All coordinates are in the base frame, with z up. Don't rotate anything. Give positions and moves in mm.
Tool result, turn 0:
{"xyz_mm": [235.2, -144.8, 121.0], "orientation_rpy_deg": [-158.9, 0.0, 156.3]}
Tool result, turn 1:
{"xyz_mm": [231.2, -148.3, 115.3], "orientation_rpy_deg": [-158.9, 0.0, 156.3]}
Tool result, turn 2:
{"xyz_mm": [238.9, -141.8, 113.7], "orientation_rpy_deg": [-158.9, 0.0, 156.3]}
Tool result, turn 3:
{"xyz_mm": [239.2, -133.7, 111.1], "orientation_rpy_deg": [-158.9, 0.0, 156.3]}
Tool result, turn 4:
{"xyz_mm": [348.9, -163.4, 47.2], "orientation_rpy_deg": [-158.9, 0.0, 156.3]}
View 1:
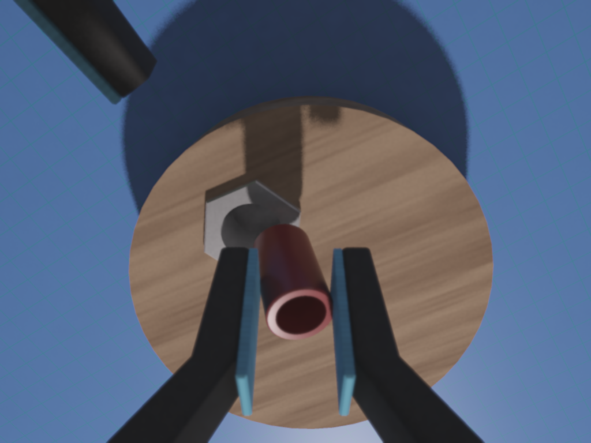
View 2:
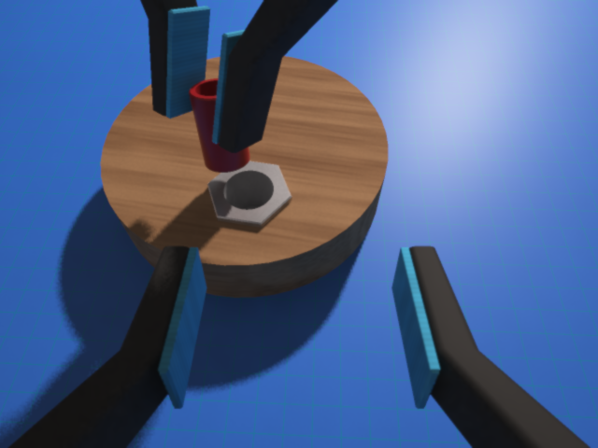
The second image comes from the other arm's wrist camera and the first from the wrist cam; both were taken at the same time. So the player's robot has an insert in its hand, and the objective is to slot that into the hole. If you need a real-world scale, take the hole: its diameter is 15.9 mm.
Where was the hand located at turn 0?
[235.2, -144.8, 121.0]
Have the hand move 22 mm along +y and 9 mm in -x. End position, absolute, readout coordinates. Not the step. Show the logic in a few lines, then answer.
Now at [348.9, -163.4, 47.2]
Move by [-9.0, 22.0, 0.0]
x: 348.9 - 9.0 = 339.9
y: -163.4 + 22.0 = -141.4
z: 47.2 + 0.0 = 47.2
So: [339.9, -141.4, 47.2]
